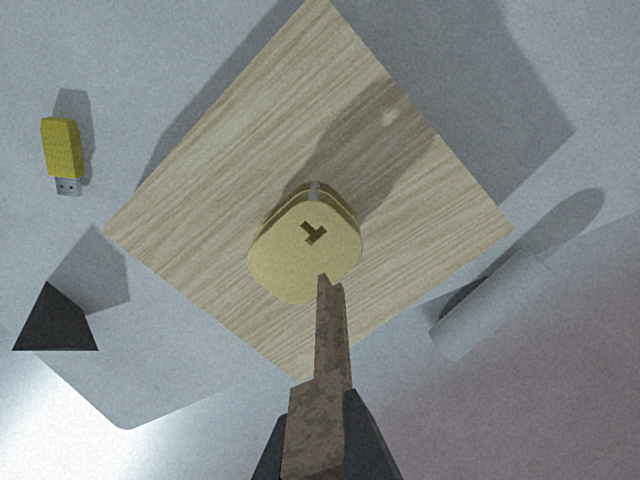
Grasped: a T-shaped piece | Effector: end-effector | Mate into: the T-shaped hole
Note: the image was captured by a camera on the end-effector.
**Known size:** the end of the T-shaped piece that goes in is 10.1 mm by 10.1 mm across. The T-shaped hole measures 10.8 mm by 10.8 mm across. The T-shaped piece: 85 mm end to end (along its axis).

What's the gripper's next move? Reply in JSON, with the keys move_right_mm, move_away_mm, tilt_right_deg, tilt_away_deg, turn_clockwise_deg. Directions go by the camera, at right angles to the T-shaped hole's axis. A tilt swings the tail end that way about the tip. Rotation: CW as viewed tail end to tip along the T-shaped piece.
{"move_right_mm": -7.9, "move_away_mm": -8.1, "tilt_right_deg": 0, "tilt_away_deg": 3, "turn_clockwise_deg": -17}
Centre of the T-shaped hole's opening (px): (311, 231)
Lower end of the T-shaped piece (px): (327, 283)
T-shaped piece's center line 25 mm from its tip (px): (327, 319)
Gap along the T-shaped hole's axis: 31 mm
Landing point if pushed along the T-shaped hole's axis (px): (327, 247)
